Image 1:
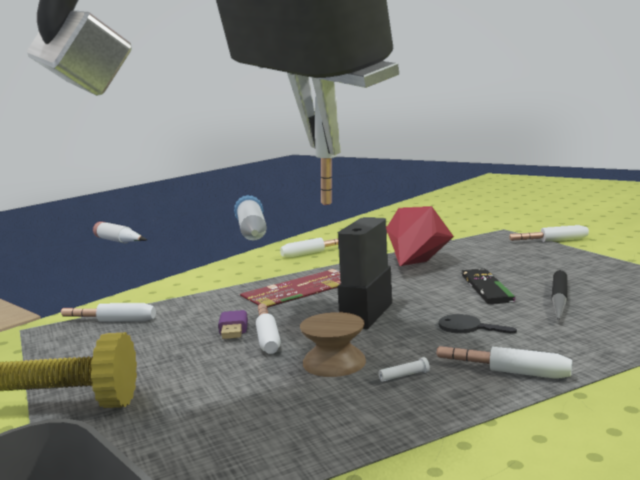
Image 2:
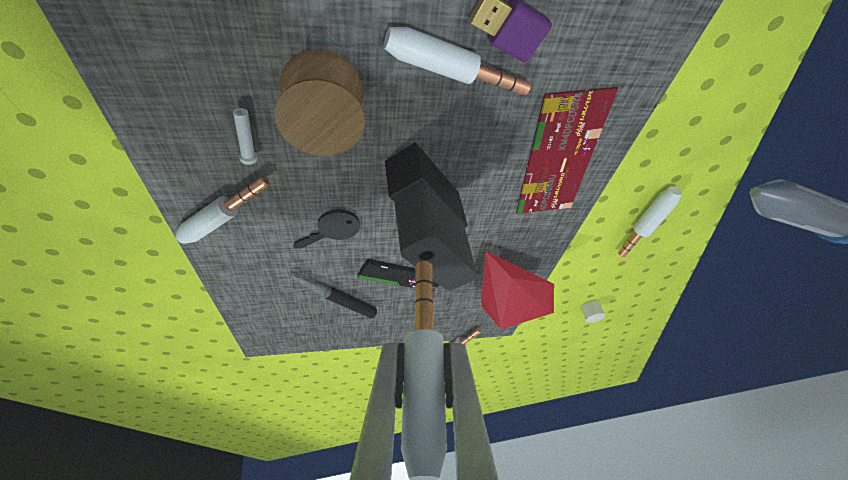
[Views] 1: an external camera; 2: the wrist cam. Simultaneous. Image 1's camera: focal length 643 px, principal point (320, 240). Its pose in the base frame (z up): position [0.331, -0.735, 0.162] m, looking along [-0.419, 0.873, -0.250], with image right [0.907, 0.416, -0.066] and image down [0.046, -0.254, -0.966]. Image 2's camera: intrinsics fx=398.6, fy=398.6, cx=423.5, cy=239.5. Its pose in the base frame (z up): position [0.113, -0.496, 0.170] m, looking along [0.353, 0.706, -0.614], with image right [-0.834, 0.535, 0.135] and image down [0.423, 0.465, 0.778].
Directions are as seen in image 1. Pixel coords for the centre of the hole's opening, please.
(357, 229)
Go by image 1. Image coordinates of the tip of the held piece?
(326, 203)
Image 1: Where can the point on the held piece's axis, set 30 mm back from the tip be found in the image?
(326, 155)
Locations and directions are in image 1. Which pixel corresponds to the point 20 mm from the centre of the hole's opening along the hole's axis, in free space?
(355, 199)
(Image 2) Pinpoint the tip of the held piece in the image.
(423, 264)
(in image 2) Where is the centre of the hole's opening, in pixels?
(426, 255)
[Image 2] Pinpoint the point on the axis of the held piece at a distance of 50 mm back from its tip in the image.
(423, 400)
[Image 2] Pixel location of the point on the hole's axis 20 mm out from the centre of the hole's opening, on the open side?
(433, 293)
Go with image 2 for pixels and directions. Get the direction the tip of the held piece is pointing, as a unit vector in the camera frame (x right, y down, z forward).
[0.00, -0.77, 0.63]
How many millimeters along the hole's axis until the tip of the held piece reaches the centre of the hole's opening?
21.5 mm
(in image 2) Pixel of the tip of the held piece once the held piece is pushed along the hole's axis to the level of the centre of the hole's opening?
(416, 221)
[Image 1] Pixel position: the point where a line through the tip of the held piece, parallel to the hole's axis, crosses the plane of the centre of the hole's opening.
(328, 238)
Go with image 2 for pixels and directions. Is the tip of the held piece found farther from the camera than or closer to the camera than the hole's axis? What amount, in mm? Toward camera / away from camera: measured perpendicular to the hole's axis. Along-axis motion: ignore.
closer, 24.9 mm
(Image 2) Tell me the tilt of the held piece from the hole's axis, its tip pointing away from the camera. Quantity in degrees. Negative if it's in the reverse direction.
2
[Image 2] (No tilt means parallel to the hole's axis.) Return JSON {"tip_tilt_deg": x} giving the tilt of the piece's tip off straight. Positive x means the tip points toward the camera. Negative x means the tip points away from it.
{"tip_tilt_deg": -2}
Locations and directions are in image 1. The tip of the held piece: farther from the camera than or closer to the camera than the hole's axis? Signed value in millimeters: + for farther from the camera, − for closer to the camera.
-17.2
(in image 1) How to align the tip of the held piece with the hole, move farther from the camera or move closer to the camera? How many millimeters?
farther, 17.2 mm
